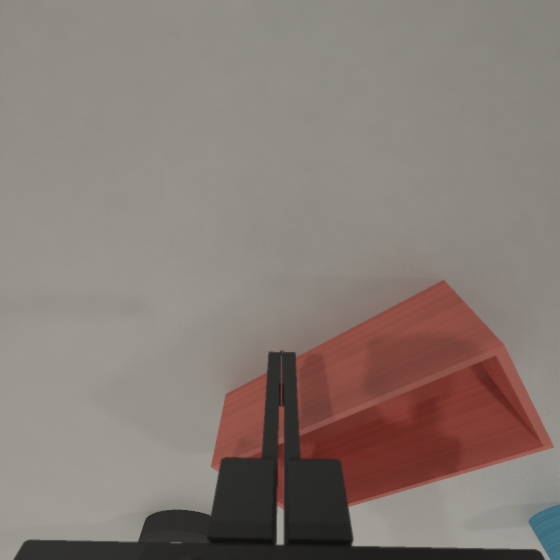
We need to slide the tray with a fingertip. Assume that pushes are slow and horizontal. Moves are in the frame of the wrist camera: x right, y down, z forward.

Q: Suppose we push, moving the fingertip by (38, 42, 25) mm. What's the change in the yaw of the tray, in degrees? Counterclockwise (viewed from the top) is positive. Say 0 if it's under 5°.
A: 0

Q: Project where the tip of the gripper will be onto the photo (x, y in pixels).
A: (354, 429)
